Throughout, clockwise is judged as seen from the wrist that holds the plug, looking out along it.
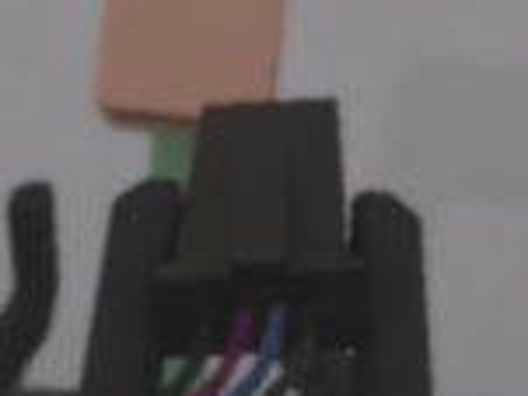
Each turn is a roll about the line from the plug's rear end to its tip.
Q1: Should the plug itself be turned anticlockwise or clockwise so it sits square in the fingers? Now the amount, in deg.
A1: Clockwise, 7 degrees
